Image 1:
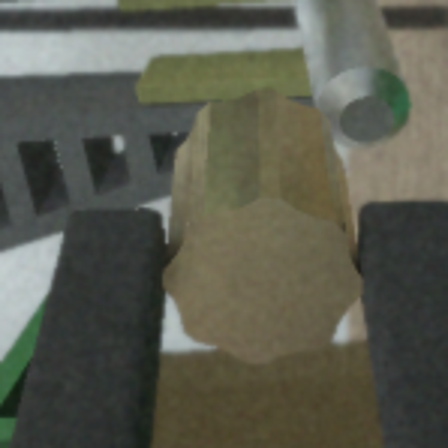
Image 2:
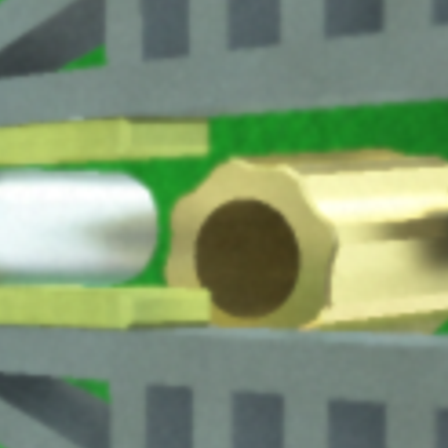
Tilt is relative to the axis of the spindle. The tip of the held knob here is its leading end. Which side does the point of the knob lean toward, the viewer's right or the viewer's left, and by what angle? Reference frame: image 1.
The viewer's right, 2°
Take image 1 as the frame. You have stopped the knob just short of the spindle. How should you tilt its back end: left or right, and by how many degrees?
Right, 2°
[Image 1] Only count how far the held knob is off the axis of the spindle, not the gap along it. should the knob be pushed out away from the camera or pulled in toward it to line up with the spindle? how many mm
pulled in toward the camera, 2 mm
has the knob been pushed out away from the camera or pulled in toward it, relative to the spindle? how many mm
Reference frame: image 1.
pushed out away from the camera, 2 mm
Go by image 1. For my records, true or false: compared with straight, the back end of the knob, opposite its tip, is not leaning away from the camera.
True
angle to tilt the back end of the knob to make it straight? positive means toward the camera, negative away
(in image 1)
-4°
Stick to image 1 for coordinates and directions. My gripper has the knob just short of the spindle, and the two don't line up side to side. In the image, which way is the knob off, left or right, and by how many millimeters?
Left, 10 mm
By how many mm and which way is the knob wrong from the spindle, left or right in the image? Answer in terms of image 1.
10 mm left
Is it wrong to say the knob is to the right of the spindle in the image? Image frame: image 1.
Yes
